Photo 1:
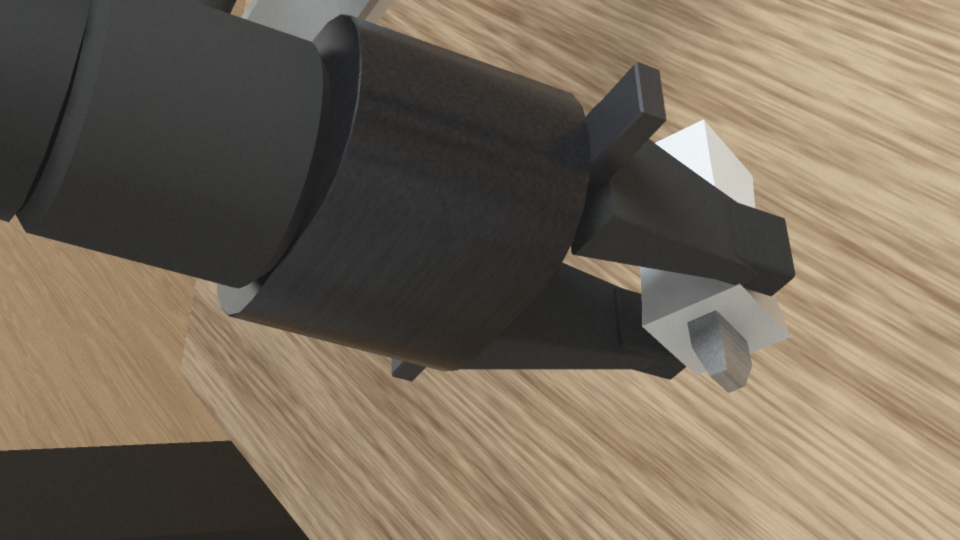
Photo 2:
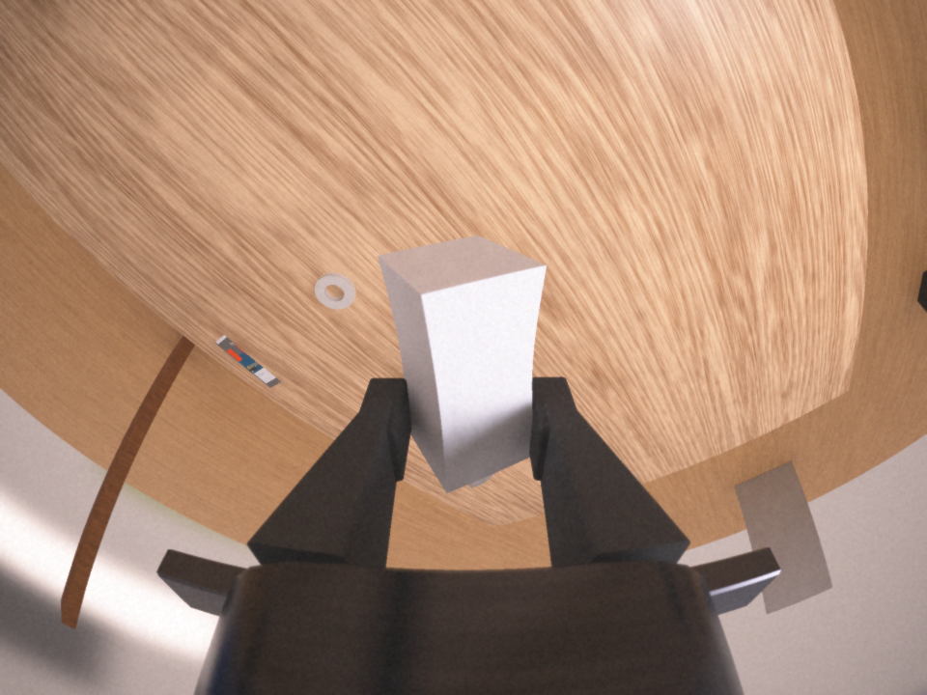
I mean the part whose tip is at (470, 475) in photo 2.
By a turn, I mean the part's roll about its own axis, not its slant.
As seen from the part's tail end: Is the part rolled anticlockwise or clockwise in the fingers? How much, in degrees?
Anticlockwise, 27°
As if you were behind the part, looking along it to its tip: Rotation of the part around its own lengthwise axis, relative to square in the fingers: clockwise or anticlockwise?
Anticlockwise
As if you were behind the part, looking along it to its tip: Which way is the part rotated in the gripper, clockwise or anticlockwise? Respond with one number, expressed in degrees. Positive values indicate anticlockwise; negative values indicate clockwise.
27
